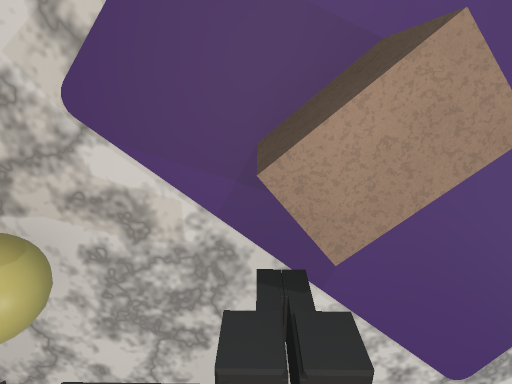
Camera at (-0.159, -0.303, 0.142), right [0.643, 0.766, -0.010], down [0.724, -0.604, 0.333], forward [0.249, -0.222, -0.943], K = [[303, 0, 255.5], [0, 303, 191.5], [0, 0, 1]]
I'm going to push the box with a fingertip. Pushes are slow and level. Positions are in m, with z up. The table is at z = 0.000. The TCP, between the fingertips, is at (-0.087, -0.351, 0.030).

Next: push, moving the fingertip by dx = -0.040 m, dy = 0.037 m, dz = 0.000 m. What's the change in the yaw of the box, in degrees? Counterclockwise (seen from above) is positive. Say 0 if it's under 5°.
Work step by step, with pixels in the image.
The push goes from (280, 290) to (290, 170).
In the image, it goes mostly up.
The center of mass is at (362, 139).
The push's line passes left of the center of mass.
Pushing up, left of the center of mass, turns it clockwise.
Answer: -19

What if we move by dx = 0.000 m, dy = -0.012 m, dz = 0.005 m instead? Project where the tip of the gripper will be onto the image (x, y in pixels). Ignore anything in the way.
(259, 313)
